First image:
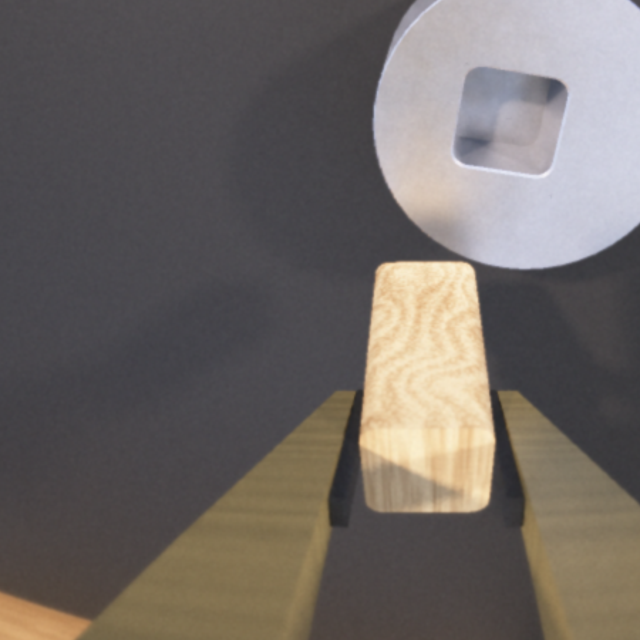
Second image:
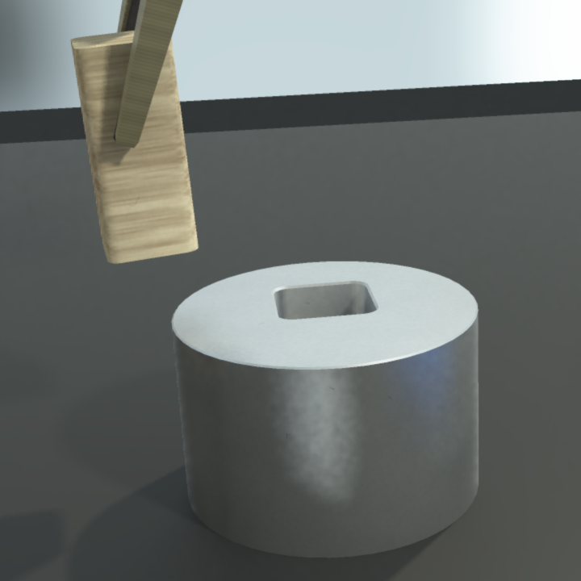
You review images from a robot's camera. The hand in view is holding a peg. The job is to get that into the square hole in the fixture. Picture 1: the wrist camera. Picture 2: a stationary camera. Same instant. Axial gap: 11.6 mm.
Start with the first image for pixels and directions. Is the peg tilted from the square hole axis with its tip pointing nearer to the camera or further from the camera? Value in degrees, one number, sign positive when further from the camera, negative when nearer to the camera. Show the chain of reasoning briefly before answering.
If it were straight, the peg would be seen about 33° from end-on
It's seen about 35° from end-on
Its rear end leans 35 - 33 = 2° further from the camera, so its tip points nearer to the camera
So: -2
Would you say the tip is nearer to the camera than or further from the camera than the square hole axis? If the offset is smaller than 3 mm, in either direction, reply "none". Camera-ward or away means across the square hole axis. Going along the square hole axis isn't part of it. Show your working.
The first image: tip at (425, 303), square hole at (510, 123)
The second image: tip at (149, 244), square hole at (323, 299)
Let g be the gap along the axis, d the offset away from the first image's camera, and s the offset to the right in the first image
s ≈ -21.2 mm
In the first image it looks 27.0 mm out along the axis: 0.31 g + 0.92 d + 0.25 s = 27.0
In the second image it looks 13.6 mm out along the axis: 0.94 g - 0.13 d - 0.31 s = 13.6
Solving: g = 11.8 mm, d = 31.1 mm
So: further
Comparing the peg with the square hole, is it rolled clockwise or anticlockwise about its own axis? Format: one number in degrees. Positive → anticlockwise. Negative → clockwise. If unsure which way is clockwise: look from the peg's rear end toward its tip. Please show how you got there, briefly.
Across its tip, its midline runs from (377, 303) to (473, 303)
Matched to the square hole, that would run from (377, 298) to (472, 309)
So it's rolled about 8° anticlockwise
So: 8
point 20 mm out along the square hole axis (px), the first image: (524, 158)
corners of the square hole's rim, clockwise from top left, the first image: (467, 64), (571, 82), (549, 178), (450, 163)
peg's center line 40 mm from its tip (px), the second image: (122, 58)
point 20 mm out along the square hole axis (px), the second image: (319, 207)
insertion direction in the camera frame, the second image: [0.06, 0.94, 0.33]
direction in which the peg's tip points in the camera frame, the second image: [0.09, 0.93, 0.34]
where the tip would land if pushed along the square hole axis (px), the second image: (154, 295)
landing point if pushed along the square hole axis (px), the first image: (425, 274)
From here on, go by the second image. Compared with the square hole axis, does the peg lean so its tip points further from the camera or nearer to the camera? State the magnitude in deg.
further, 1 degree
